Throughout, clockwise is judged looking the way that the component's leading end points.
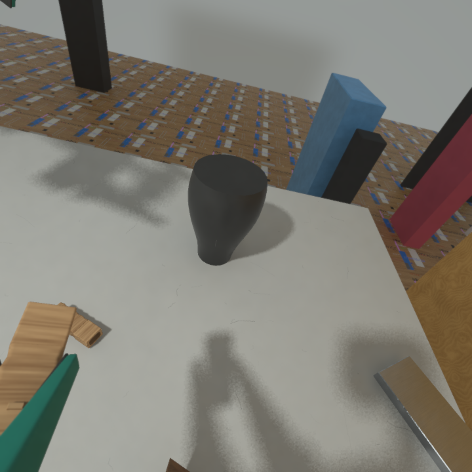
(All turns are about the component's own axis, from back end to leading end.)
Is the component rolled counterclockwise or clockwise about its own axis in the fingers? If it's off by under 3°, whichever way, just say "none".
clockwise

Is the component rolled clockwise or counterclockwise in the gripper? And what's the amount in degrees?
28° clockwise
